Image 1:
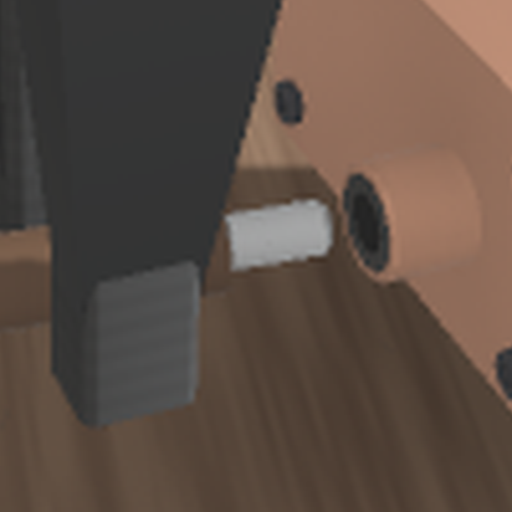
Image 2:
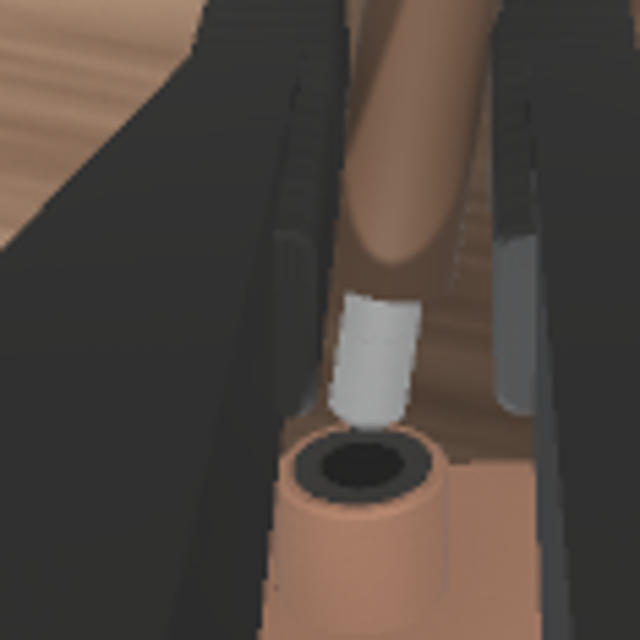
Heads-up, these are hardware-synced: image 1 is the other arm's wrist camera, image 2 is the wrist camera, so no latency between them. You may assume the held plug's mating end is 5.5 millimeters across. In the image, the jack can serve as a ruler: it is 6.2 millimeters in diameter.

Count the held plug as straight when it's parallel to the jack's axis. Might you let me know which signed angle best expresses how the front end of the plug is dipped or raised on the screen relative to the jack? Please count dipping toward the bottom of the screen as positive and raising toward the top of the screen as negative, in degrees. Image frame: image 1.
+3.3°

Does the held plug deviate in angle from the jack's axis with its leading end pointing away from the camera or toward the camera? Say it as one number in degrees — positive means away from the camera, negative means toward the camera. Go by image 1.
-9.1

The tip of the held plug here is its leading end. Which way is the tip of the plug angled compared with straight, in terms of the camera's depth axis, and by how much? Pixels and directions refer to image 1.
Toward the camera, 9.1°

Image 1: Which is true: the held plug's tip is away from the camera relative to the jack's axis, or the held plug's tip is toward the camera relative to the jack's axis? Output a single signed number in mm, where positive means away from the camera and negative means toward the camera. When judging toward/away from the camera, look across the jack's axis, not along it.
-0.2

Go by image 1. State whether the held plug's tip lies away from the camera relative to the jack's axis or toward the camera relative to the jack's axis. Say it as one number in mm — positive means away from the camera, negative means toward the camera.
-0.2
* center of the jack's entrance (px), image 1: [366, 223]
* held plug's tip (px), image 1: [327, 225]
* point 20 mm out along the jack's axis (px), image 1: [183, 266]
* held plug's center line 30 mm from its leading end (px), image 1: [34, 277]
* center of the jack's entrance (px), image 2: [362, 465]
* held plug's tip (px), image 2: [365, 416]
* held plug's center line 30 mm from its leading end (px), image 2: [428, 19]
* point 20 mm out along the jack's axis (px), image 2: [359, 210]
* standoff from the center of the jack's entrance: 4.2 mm
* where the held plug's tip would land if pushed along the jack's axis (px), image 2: [366, 469]
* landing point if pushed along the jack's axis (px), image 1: [365, 216]

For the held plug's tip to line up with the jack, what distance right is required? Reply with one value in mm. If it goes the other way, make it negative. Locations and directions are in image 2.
-0.3
